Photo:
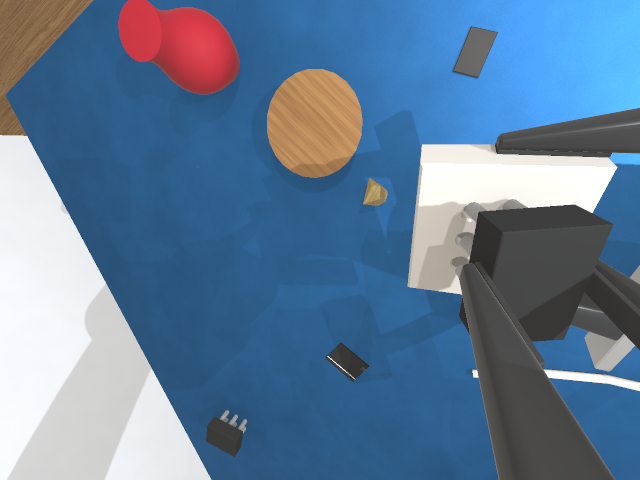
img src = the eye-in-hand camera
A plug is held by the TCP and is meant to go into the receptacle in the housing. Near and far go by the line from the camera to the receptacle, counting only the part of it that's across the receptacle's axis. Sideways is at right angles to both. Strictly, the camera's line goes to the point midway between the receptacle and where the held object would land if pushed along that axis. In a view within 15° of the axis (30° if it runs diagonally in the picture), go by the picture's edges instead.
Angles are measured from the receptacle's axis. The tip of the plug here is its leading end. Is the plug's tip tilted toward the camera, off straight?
No.

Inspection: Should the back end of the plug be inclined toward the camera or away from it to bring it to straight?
The back end should be inclined 4° away from the camera.

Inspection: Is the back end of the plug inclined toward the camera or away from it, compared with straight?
The back end is inclined 4° toward the camera.

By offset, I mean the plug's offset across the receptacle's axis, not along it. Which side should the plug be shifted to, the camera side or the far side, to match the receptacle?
The far side, 5 mm.

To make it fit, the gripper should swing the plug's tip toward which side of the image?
Right

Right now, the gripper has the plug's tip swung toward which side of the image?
Left
